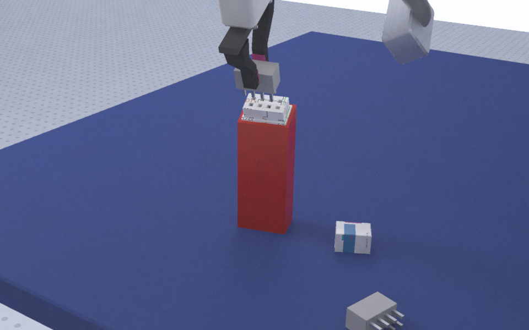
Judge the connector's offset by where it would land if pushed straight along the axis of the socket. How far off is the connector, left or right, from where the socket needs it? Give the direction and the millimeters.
4.2 mm left
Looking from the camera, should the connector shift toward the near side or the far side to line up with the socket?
Far side
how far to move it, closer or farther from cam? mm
farther, 4.6 mm
